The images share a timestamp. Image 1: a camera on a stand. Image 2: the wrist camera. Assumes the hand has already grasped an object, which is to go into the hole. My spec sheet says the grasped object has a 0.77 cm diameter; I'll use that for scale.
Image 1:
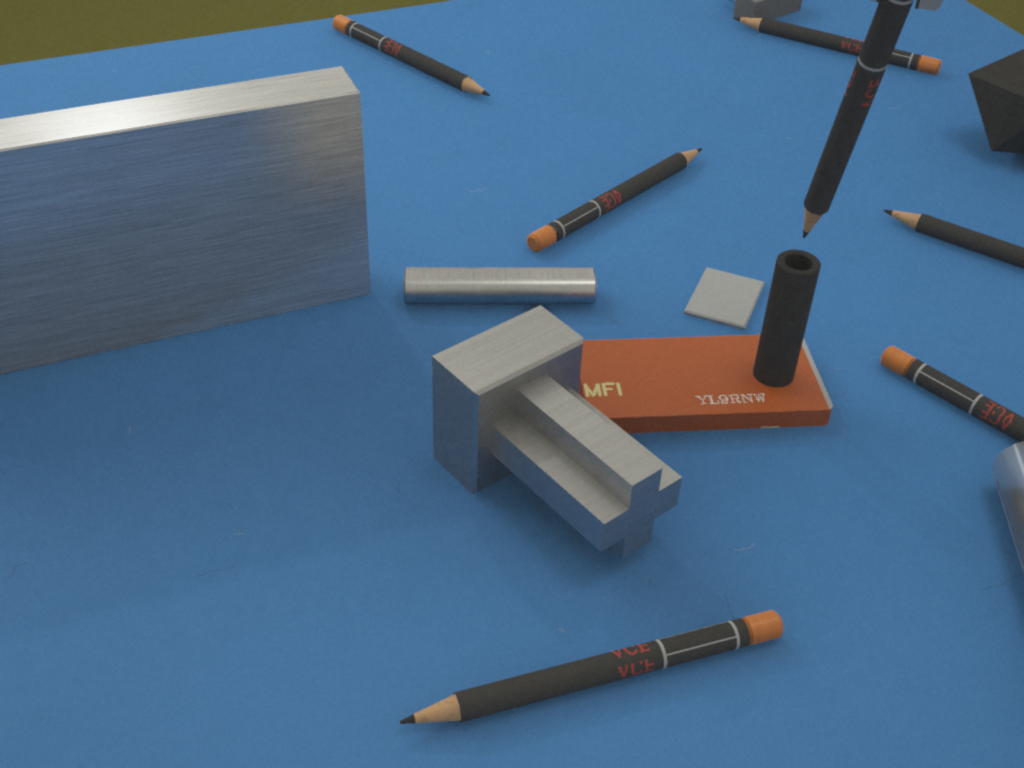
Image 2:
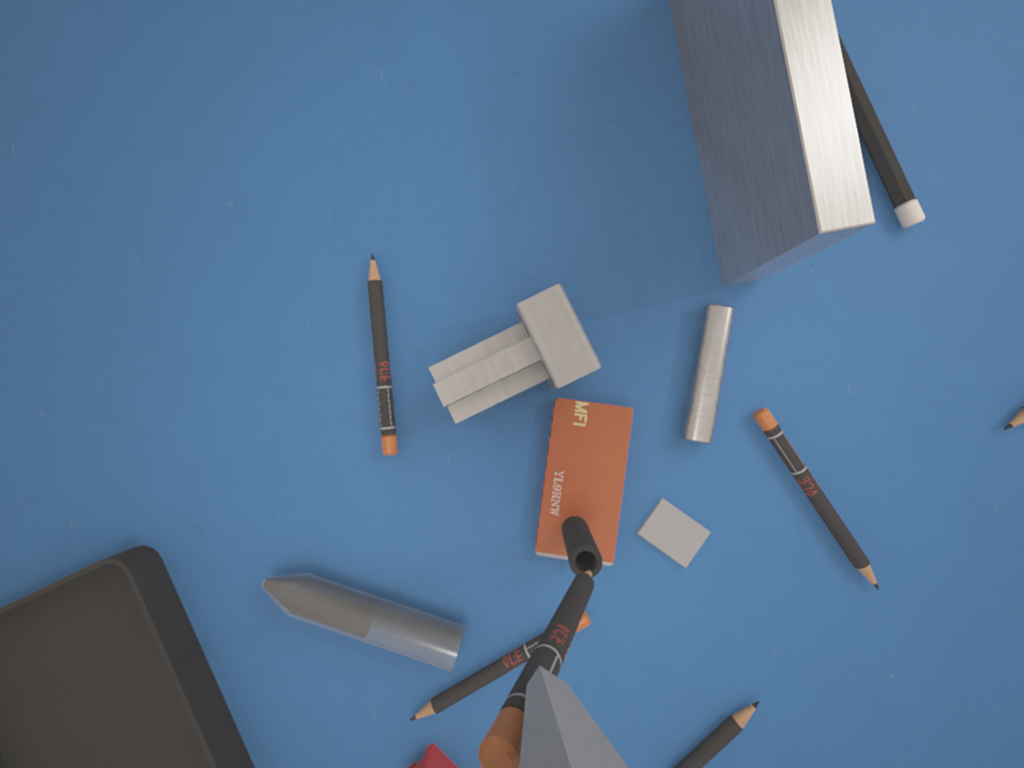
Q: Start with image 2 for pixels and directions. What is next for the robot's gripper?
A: Swing the object's rear end 14° right and 8° farther from the camera, pivoting on its leading end. Move the object 1 mm left. Then guide it straight in.
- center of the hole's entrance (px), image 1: (798,261)
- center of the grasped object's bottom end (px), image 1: (803,237)
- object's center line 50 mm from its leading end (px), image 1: (850,119)
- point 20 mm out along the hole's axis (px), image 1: (811,206)
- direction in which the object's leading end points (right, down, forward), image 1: [-0.05, 0.54, 0.84]
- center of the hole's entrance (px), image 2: (586,562)
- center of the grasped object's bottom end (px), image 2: (590,570)
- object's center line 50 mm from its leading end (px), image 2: (563,624)
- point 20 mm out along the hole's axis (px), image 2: (592,581)
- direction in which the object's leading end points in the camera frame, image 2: [0.31, 0.06, 0.95]
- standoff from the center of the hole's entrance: 8 mm
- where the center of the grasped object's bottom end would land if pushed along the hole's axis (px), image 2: (587,562)
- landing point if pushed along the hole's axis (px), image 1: (798,260)
